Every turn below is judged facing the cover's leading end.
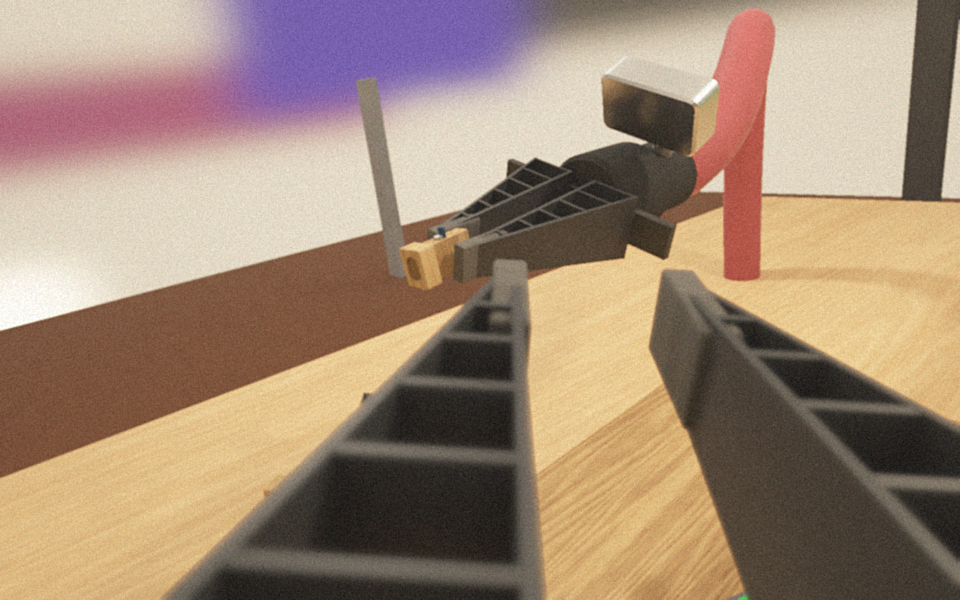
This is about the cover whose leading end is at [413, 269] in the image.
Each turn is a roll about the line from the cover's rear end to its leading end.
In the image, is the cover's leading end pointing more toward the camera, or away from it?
Toward

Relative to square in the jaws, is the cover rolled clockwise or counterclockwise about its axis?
Counterclockwise

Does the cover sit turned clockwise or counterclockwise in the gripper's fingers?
Counterclockwise
